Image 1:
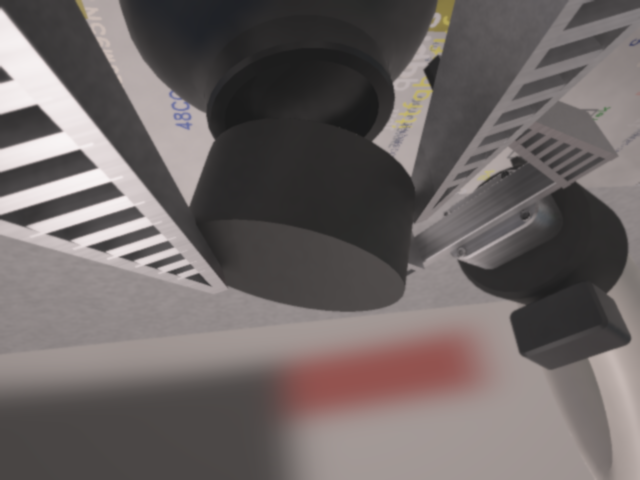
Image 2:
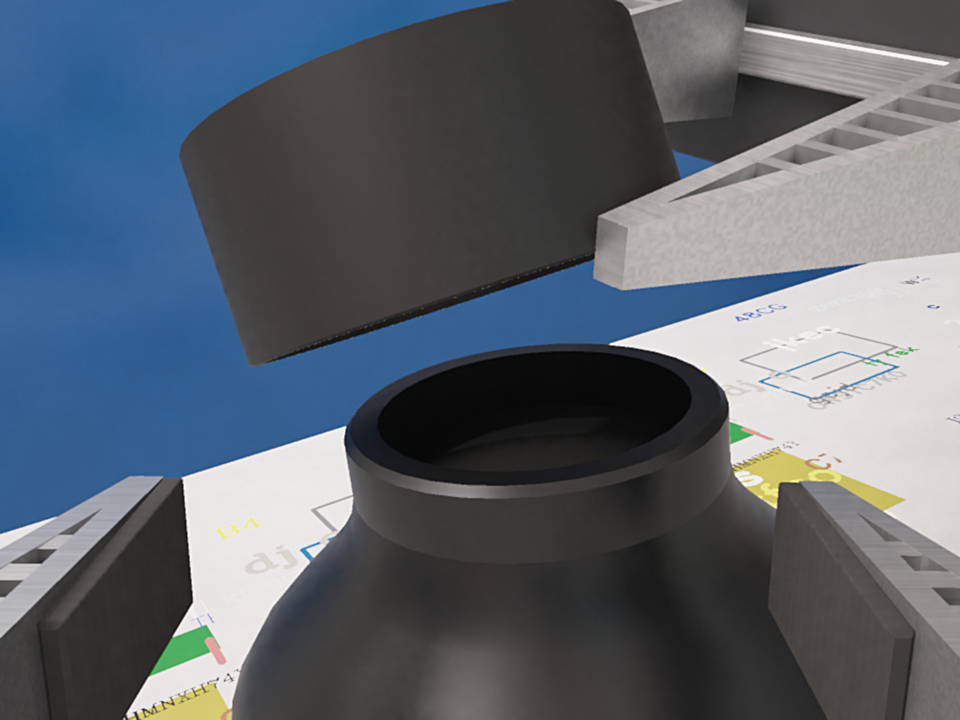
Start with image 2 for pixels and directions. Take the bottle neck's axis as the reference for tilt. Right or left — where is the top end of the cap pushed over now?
It is pushed over to the left.
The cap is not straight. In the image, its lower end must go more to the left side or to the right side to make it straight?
left
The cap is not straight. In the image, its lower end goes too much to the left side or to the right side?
right
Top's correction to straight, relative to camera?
15.6° toward the camera.
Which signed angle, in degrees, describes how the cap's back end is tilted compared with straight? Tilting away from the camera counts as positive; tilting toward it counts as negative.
+15.6°
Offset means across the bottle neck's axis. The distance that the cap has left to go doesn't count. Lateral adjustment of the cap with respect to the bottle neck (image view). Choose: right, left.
Right
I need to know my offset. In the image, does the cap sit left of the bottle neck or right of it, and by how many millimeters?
Left of it, 6.7 mm
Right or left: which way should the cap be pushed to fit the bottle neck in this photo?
It should be pushed to the right.
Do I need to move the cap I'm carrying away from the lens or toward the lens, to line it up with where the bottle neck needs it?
I need to move it away from the lens.
